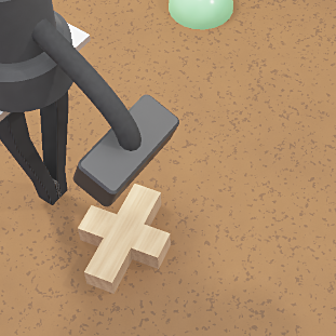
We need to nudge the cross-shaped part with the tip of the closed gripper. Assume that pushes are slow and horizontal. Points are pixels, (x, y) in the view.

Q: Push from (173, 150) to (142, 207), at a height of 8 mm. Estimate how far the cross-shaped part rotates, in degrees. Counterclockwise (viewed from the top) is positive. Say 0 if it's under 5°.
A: 0

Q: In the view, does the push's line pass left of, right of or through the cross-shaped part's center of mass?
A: Through it

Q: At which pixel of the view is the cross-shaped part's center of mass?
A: (124, 236)

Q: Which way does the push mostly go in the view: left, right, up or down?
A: down
